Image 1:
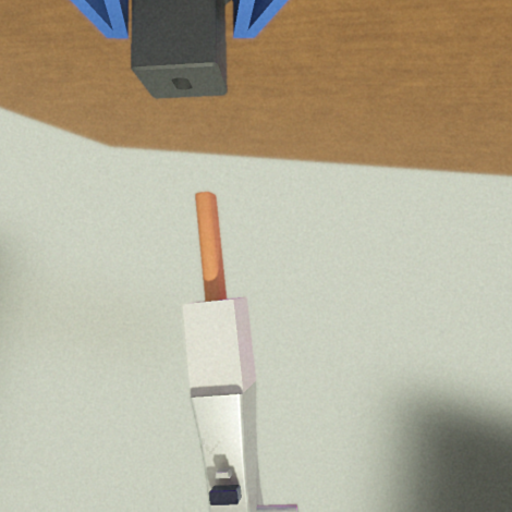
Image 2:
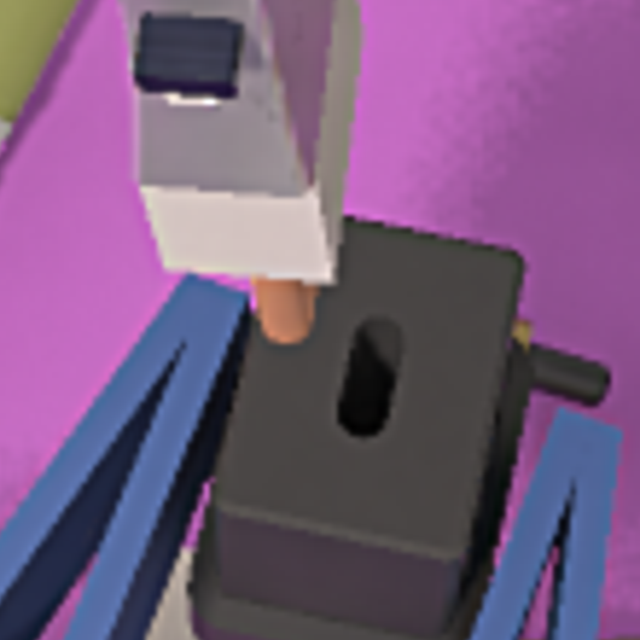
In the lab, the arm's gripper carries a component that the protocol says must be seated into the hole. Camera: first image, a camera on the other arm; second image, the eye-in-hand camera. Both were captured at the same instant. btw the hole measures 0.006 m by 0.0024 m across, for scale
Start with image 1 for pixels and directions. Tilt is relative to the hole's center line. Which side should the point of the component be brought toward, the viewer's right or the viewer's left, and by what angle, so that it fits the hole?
The viewer's right, 5°
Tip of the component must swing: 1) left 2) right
2
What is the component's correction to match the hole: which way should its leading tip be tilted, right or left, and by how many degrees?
Right, 5 degrees
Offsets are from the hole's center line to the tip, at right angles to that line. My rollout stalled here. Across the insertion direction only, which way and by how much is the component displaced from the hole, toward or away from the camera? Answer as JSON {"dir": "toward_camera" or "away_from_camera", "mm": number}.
{"dir": "toward_camera", "mm": 2}
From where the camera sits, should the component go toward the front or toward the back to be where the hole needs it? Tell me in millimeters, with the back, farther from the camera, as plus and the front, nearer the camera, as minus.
+2 mm
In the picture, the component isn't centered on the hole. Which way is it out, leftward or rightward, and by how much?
Rightward, 3 mm
